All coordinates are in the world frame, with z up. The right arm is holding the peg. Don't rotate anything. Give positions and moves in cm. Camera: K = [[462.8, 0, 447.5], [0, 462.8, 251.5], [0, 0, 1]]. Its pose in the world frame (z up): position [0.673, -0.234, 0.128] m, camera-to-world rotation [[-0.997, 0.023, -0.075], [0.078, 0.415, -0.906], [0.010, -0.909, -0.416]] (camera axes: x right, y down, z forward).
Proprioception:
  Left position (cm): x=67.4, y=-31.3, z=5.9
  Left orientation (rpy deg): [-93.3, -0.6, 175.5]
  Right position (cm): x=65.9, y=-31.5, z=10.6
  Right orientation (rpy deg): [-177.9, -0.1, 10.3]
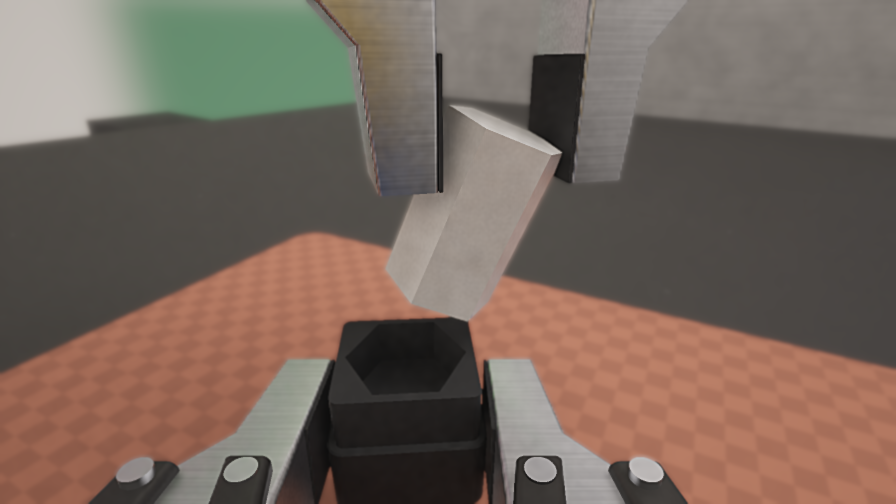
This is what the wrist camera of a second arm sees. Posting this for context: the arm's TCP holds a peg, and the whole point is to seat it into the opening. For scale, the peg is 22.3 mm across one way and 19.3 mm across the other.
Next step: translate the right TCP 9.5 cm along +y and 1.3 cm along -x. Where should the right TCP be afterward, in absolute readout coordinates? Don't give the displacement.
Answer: x=64.6, y=-22.0, z=10.6
